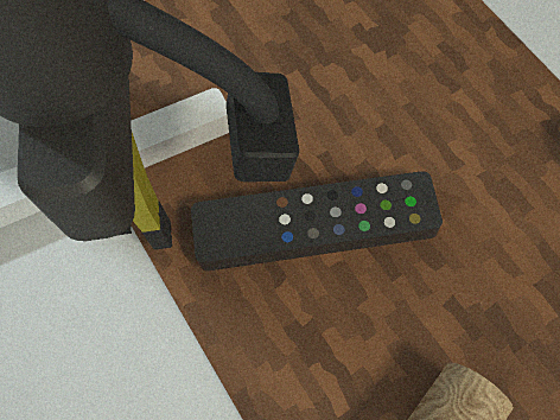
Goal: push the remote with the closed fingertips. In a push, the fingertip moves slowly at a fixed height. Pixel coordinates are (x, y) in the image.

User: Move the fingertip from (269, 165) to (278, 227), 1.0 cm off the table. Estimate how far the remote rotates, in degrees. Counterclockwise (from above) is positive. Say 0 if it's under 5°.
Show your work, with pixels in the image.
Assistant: In the image, it goes mostly down.
The center of mass is at (316, 220).
The push's line passes left of the center of mass.
Pushing down, left of the center of mass, turns it counterclockwise.
Answer: 21
